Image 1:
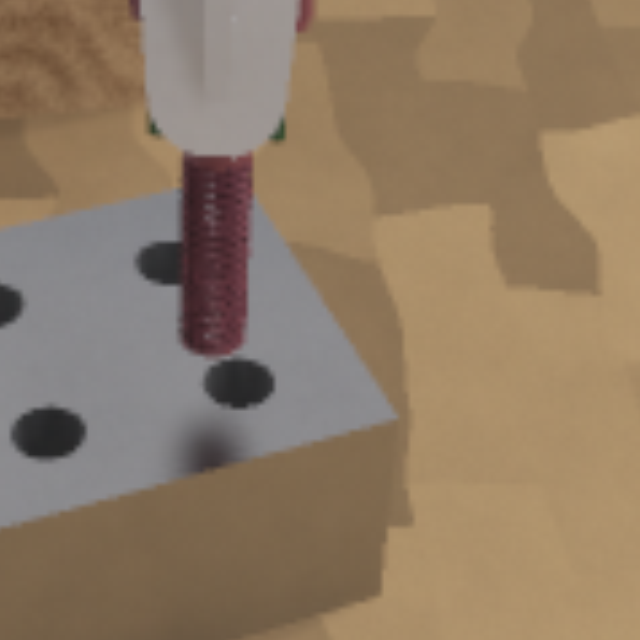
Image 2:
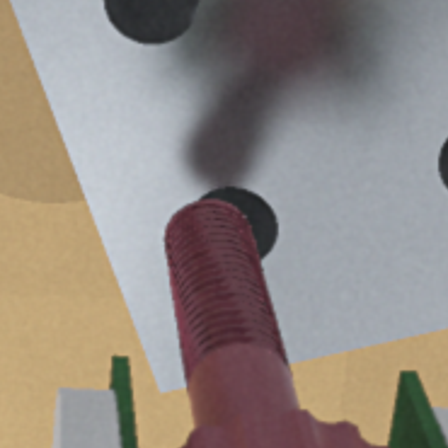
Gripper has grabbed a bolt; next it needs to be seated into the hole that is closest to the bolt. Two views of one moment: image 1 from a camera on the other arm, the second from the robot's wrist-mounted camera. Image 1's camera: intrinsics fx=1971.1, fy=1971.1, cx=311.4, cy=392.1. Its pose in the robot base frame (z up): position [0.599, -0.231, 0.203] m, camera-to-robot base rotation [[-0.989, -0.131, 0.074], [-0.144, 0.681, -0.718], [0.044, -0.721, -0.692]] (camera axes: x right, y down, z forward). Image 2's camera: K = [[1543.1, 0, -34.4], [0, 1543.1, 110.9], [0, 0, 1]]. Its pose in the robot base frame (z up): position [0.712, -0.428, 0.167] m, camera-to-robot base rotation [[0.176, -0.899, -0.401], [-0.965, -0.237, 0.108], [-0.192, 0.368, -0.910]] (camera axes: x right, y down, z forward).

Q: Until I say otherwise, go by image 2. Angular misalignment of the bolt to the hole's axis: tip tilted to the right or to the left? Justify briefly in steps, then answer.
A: Tip at (207, 237)
30 mm back along its center line: (240, 386)
If it were straight, that would be at (191, 378)
The difference has a component of 49.4 px to the right
At about 10.89 px/mm, that's 49.4 / 10.89 = 4.5 mm
Its rear end leans asin(4.5 / 30) = 9° that way, so its tip points to the left
Answer: left
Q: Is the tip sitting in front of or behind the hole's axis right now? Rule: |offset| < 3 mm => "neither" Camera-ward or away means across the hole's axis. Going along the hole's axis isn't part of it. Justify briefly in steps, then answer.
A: Image 2: tip at (207, 237), hole at (232, 228)
Image 1: tip at (211, 339), hole at (238, 383)
Let g be the gap along the axis, d the offset away from image 2's camera, and s the offset to the right in image 2
s ≈ -2.7 mm
In image 2 it looks 1.2 mm out along the axis: 0.44 g + 0.9 d + 0.01 s = 1.2
In image 1 it looks 6.2 mm out along the axis: 0.72 g + 0.69 s = 6.2
Solving: g = 11.2 mm, d = -4.1 mm
Answer: in front
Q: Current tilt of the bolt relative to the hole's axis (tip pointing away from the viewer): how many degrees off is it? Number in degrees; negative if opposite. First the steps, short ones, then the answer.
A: Tip at (207, 237)
30 mm back along its center line: (240, 386)
If it were straight, that would be at (191, 378)
The difference has a component of 3.6 px away from the viewer
At about 9.25 px/mm, that's 3.6 / 9.25 = 0.4 mm
Its rear end leans asin(0.4 / 30) = 1° that way, so its tip points toward the viewer
Answer: -1
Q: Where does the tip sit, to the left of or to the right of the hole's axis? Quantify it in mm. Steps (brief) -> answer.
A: Tip at (207, 237), hole at (232, 228)
Gap along the axis ≈ 11.1 mm
Pushed straight in, it lands at (212, 195)
Its miss has a component of 23.1 px to the left
Scale that way ≈ 8.6 px/mm
Offset = 23.1 / 8.6 = 2.7 mm
Answer: 2.7 mm left
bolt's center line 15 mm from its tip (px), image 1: (214, 250)
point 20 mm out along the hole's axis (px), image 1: (241, 281)
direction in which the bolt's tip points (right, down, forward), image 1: [-0.05, 0.82, 0.57]
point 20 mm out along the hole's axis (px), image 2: (225, 310)
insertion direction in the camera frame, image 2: [0.19, -0.37, 0.91]
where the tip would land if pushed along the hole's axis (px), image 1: (211, 394)
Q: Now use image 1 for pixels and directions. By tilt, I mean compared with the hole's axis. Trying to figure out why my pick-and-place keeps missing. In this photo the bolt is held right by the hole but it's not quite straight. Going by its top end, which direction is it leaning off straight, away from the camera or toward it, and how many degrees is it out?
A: Away from the camera, 9°
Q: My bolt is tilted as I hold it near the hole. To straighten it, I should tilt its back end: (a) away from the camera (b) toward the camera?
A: b
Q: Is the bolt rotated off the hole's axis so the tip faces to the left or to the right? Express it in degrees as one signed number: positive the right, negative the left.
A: -1
